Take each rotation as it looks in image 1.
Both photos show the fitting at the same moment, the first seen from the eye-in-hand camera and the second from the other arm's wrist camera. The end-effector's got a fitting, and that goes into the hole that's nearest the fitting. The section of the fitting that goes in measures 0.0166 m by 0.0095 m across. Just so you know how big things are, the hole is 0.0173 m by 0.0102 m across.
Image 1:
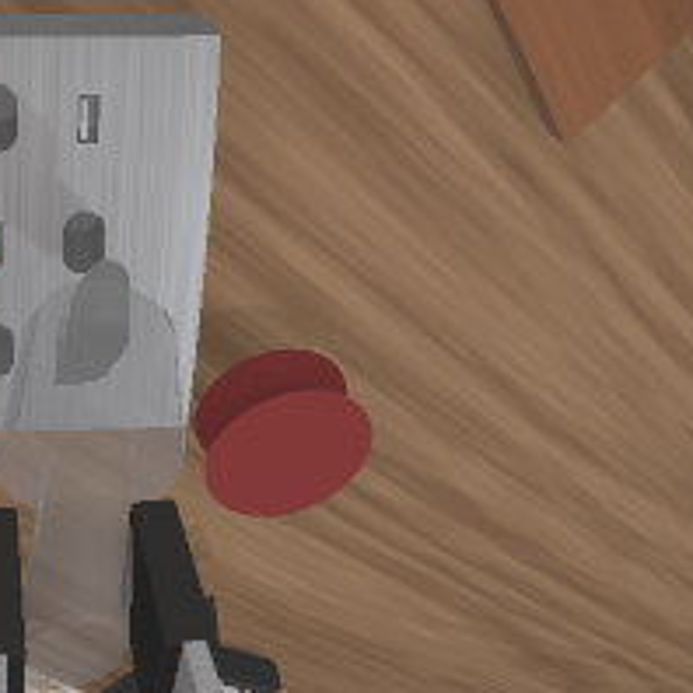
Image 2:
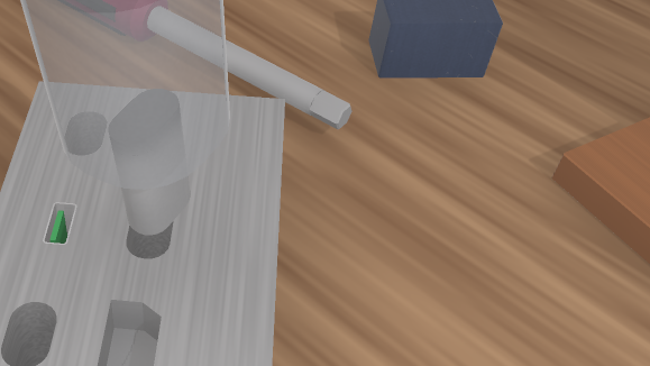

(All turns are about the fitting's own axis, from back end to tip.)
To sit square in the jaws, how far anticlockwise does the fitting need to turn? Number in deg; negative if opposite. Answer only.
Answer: 29
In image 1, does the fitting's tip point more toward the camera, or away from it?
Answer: away
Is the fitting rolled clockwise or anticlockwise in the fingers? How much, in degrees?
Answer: clockwise, 29°
